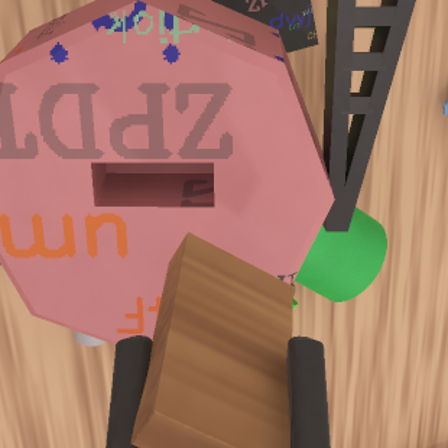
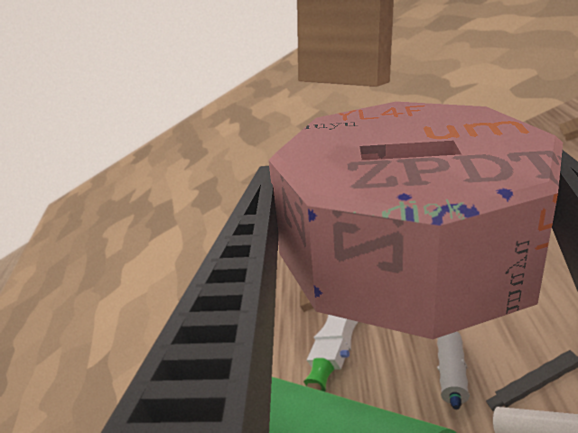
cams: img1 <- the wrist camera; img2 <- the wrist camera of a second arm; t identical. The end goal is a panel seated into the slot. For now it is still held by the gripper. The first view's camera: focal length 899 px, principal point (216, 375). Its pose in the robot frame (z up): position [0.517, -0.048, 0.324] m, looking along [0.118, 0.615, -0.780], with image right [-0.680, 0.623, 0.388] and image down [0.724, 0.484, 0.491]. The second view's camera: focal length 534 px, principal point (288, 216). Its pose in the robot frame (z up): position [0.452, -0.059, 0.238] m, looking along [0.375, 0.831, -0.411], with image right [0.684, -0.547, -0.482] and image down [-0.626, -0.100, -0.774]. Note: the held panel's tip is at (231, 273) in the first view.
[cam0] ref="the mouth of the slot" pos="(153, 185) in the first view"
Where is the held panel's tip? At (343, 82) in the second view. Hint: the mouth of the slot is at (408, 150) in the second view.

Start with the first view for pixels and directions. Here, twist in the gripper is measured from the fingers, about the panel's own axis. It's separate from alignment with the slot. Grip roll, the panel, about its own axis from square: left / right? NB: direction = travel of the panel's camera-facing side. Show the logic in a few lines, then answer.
Across its tip, its midline runs from (178, 246) to (282, 299)
Square in the fingers, that would run from (171, 271) to (291, 275)
So it's rolled about 29° right
So: right
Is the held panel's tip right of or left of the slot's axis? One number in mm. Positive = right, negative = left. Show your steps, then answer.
Tip at (231, 273), slot at (153, 185)
Gap along the axis ≈ 12.4 mm
Pushed straight in, it lands at (231, 241)
Its miss has a component of 83.8 px right
Scale that way ≈ 6.03 px/mm
Offset = 83.8 / 6.03 = 13.9 mm
So: 13.9
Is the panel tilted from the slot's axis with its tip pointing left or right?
right
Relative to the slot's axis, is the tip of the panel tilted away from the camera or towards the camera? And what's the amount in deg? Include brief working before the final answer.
If it were straight, the panel would be seen about 26° from end-on
It's seen about 33° from end-on
Its back end leans 33 - 26 = 7° away from the camera, so its tip points towards the camera
So: towards, 7 deg
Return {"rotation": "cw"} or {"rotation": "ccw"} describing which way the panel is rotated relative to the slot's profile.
{"rotation": "cw"}
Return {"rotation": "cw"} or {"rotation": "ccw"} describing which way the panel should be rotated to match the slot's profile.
{"rotation": "ccw"}
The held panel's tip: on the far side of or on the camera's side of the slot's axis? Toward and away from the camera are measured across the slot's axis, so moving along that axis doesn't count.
far side
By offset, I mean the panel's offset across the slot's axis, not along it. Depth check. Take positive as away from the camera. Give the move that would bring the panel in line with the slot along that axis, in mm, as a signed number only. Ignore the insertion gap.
-8.3
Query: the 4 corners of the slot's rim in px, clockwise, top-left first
(90, 162), (214, 162), (214, 207), (94, 206)
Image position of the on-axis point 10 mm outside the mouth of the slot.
(148, 207)
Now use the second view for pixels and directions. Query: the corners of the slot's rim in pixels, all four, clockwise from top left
(359, 146), (453, 140), (461, 154), (361, 160)
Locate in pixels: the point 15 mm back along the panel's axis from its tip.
(344, 7)
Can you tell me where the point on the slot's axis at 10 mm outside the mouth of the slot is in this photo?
(409, 103)
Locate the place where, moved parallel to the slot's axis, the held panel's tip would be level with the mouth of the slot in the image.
(345, 136)
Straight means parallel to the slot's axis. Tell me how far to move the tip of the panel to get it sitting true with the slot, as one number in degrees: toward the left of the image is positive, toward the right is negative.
-3°
